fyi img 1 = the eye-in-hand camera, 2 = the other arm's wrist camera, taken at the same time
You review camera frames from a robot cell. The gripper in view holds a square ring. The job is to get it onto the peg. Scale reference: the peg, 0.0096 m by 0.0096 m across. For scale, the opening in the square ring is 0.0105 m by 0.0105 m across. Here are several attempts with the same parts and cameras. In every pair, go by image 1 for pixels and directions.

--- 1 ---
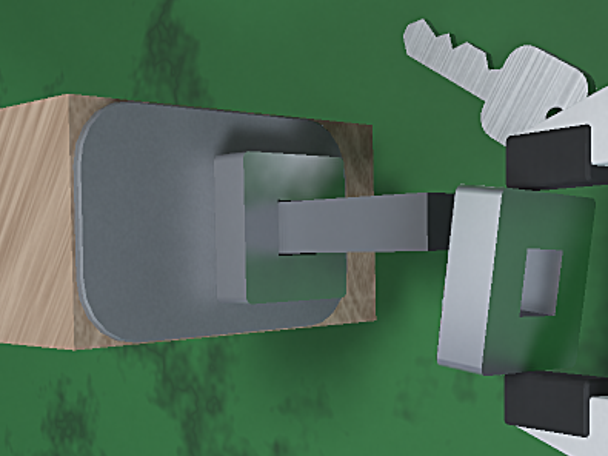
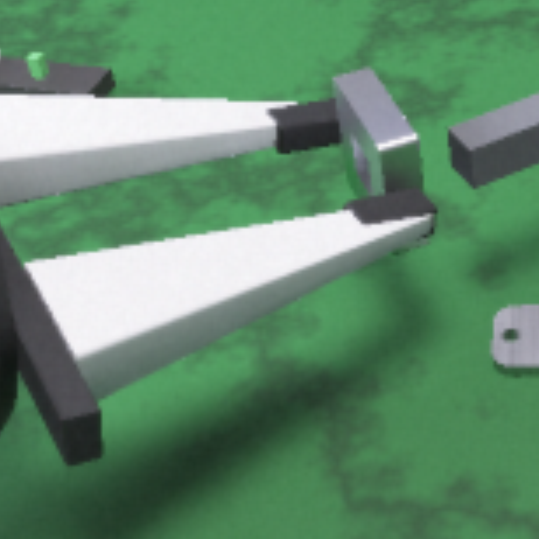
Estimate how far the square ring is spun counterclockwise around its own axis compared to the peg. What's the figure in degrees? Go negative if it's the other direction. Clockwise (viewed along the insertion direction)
-2
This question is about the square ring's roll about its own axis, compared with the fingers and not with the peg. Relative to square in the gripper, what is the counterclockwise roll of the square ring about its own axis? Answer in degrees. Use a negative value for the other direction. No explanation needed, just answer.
0
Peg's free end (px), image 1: x=444, y=221
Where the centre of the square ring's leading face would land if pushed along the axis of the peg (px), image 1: x=447, y=275

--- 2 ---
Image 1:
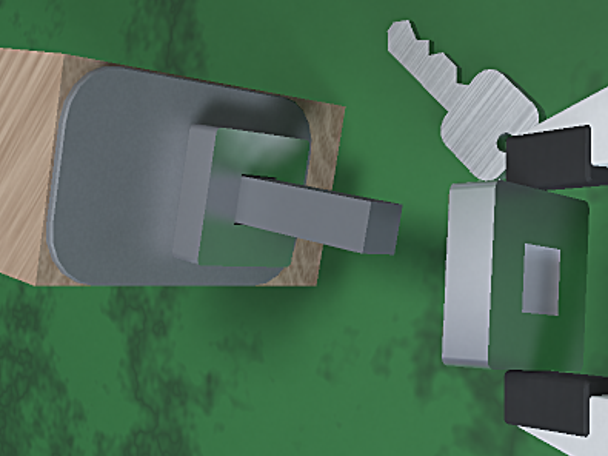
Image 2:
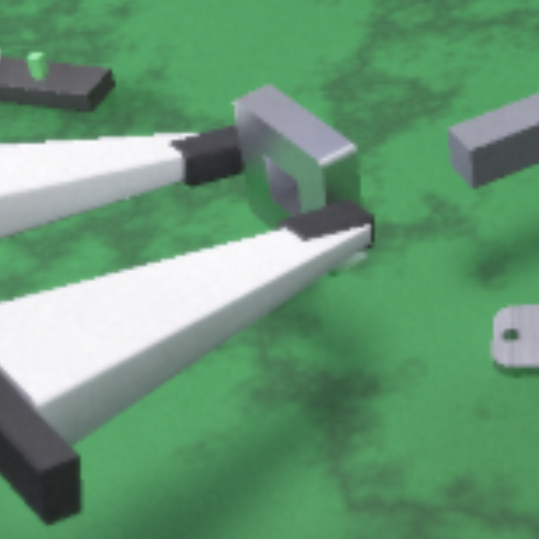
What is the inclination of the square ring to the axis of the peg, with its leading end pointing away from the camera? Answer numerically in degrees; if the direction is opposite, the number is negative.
3
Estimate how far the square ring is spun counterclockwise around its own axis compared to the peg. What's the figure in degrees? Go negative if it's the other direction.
-4
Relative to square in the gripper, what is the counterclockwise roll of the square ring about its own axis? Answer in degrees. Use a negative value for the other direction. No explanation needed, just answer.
-4
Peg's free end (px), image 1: x=382, y=228
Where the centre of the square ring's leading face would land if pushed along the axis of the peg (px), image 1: x=355, y=246
